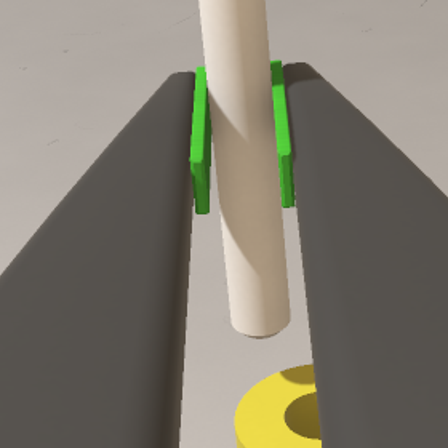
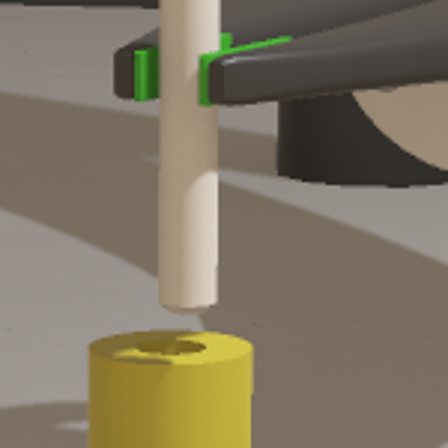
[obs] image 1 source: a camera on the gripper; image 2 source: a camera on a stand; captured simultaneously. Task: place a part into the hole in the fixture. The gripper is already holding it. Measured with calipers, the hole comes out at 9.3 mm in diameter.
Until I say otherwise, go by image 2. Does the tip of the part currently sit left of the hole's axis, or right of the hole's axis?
Right
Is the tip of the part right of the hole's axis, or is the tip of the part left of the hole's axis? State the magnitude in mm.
Right, 2.1 mm
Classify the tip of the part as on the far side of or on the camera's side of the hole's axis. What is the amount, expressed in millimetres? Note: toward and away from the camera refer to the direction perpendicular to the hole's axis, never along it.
Camera's side, 10.7 mm
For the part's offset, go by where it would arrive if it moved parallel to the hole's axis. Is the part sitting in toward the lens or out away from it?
in
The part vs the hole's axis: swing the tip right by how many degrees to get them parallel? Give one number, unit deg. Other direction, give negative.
0
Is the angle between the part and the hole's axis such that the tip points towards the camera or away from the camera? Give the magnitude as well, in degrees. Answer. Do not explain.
0°
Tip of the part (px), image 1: (261, 327)
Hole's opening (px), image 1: (322, 414)
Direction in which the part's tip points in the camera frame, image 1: [0.09, 0.93, 0.36]
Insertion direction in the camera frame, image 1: [0.09, 0.93, 0.36]
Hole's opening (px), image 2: (170, 347)
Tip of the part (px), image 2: (187, 310)
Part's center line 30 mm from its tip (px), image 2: (189, 73)
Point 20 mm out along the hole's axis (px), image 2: (171, 195)
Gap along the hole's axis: 7.0 mm
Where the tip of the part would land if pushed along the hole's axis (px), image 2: (187, 365)
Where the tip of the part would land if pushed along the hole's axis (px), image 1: (266, 375)
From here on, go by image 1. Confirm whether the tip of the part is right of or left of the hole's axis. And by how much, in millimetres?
Left, 6.5 mm
